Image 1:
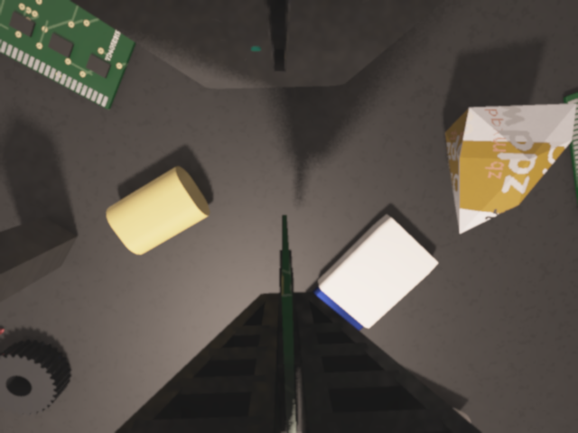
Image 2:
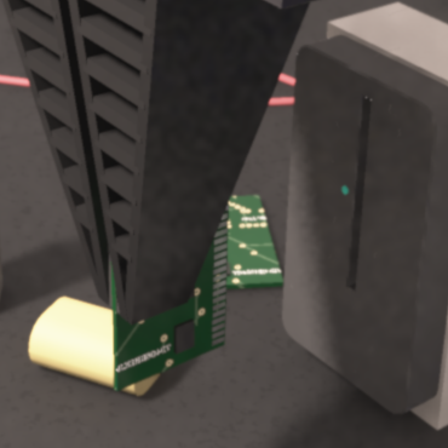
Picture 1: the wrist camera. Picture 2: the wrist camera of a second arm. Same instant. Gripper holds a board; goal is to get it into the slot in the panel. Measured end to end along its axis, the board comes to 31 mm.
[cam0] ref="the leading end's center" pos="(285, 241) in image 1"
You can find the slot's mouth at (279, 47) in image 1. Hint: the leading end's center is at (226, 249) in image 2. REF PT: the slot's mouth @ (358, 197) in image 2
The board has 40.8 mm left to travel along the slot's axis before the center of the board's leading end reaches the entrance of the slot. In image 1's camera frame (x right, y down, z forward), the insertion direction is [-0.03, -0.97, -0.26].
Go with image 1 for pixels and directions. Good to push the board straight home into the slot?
Yes. It's lined up and straight, so push it straight in.

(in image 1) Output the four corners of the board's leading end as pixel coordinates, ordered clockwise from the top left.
(281, 215), (287, 215), (291, 292), (281, 293)

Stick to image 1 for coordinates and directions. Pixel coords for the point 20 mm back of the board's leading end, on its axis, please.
(287, 317)

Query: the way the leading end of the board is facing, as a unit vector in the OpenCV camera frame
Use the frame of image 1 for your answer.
[-0.03, -0.97, -0.26]

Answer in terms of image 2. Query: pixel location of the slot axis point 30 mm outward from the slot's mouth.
(262, 233)

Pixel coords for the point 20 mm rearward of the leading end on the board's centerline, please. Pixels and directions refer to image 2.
(154, 276)

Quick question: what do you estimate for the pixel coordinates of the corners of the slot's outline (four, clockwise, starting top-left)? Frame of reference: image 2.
(362, 96), (370, 100), (354, 291), (346, 286)

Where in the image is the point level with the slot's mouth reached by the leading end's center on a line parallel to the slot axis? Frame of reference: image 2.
(357, 198)

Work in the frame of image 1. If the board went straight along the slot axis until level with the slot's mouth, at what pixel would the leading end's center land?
(279, 47)

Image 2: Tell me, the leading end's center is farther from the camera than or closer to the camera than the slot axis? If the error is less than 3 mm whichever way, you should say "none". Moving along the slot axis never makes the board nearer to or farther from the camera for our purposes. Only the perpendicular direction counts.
none
